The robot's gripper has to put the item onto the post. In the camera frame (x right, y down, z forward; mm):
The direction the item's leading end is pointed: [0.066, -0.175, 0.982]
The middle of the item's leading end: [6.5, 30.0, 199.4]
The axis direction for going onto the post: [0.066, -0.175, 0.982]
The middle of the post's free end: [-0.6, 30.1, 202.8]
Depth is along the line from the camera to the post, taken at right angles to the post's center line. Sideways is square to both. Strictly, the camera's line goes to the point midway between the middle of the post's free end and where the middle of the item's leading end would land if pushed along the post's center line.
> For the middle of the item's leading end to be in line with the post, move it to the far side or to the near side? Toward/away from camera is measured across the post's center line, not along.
Far side

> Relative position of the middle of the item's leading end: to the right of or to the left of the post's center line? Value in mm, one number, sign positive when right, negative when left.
7.1

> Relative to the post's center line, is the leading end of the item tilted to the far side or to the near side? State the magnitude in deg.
0°
